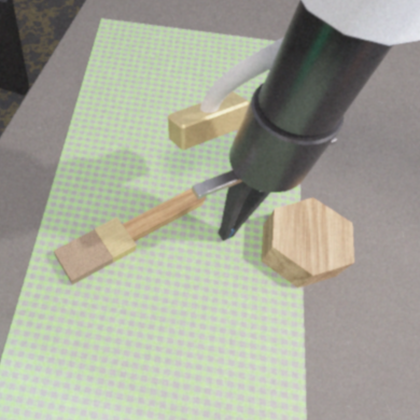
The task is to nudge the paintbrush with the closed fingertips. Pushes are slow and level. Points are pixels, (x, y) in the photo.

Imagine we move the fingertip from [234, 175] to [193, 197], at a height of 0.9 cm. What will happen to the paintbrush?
It slides along with almost no turn.

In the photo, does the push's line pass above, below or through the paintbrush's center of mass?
Through it

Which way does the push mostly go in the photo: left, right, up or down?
left
